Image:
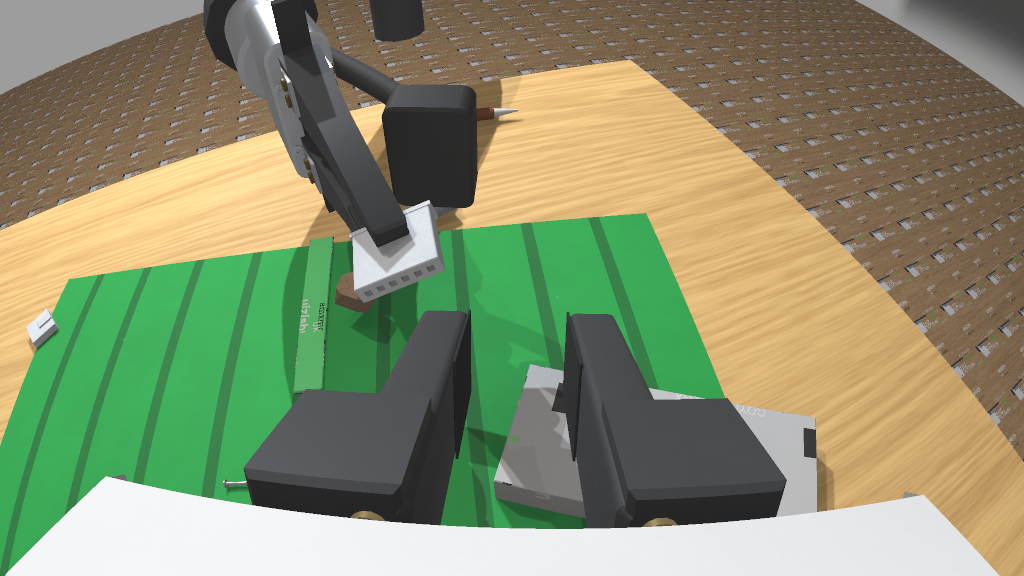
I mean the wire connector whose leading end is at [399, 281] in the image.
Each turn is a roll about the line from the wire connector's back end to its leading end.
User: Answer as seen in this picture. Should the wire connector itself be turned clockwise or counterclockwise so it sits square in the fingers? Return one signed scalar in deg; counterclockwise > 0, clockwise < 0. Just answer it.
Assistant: -16.5
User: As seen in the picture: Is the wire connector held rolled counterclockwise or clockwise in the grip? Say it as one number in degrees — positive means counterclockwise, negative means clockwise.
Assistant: 16.5
